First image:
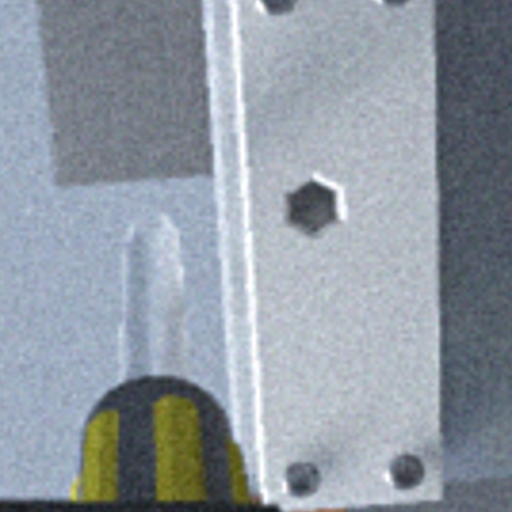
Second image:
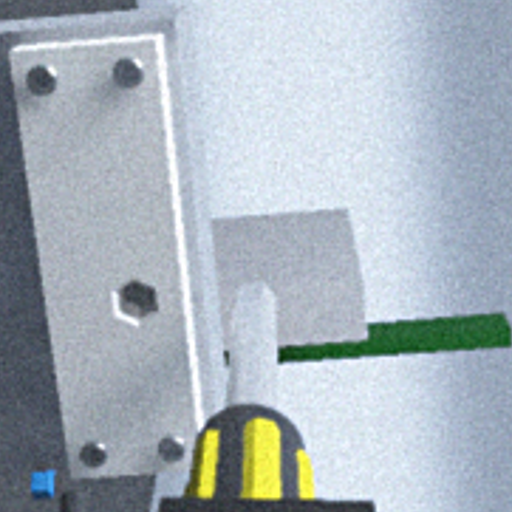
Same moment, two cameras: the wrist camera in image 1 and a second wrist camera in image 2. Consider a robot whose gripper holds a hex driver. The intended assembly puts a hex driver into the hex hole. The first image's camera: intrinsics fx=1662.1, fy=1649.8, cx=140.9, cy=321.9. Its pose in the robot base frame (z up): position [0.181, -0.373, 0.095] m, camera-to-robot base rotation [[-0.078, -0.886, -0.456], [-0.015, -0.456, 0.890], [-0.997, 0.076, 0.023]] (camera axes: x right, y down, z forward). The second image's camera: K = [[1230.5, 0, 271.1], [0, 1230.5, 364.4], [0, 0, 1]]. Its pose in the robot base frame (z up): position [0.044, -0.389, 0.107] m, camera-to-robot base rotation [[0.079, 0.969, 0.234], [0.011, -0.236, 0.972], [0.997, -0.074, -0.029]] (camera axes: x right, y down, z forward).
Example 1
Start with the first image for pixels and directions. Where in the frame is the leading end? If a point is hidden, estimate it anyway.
[151, 234]
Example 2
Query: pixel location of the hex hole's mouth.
[314, 207]
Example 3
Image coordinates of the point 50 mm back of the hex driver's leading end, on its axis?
[155, 368]
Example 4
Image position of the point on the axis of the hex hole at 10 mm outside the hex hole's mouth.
[322, 229]
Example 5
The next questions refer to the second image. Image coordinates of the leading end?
[255, 299]
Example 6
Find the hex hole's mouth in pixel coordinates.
[135, 301]
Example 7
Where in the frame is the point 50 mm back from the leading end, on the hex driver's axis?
[251, 398]
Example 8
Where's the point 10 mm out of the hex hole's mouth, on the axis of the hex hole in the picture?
[129, 317]
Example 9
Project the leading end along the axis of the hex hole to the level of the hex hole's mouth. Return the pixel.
[255, 290]
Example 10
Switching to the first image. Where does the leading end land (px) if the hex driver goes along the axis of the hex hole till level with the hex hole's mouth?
[151, 222]
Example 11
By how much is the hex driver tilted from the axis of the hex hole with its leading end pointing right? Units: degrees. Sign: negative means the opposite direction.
0
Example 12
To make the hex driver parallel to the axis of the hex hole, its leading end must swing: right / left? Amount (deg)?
0°
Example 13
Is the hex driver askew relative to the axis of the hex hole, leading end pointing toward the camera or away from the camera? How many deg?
away, 1°
